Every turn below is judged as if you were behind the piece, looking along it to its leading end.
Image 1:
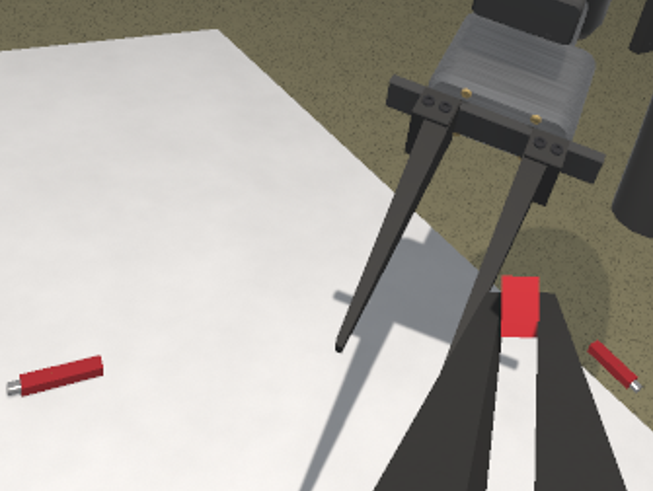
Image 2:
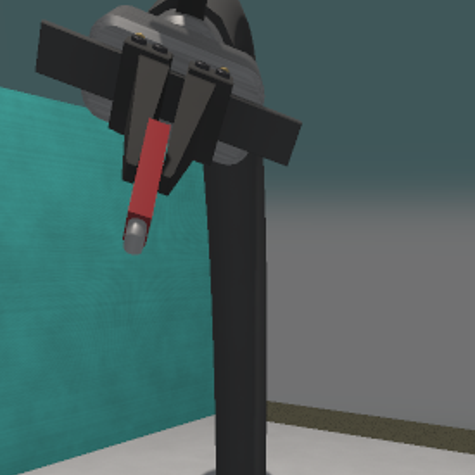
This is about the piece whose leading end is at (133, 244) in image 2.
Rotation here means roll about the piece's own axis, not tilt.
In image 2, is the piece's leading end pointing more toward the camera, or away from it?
toward

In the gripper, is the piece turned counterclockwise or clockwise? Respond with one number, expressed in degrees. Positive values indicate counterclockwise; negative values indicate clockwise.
0.0
